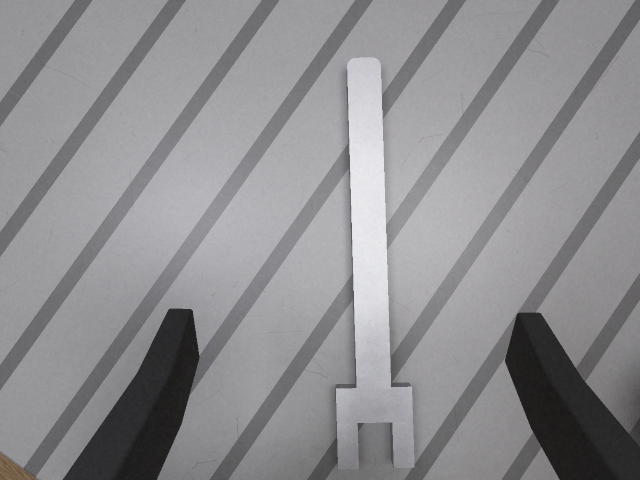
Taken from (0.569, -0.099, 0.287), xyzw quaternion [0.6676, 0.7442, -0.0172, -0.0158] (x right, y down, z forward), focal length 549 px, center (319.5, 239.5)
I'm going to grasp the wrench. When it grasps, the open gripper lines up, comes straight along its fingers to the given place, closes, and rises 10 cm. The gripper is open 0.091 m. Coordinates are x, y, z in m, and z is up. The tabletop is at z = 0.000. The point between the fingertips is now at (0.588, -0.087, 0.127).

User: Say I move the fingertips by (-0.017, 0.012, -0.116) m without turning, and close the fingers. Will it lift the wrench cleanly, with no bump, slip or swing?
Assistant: Yes.

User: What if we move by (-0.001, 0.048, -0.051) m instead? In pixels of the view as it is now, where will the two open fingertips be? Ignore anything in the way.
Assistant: (351, 328) and (589, 331)

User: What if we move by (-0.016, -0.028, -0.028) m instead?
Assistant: (140, 269) and (406, 272)

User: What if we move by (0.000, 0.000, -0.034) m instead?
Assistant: (217, 322) and (477, 325)

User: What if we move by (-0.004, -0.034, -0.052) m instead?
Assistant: (140, 298) and (376, 300)

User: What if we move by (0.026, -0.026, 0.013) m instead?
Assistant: (74, 428) and (418, 431)

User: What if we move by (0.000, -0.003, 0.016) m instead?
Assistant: (170, 341) and (518, 345)

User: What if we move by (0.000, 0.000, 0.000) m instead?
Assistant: (197, 335) and (511, 338)

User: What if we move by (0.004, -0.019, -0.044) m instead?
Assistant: (170, 324) and (416, 326)
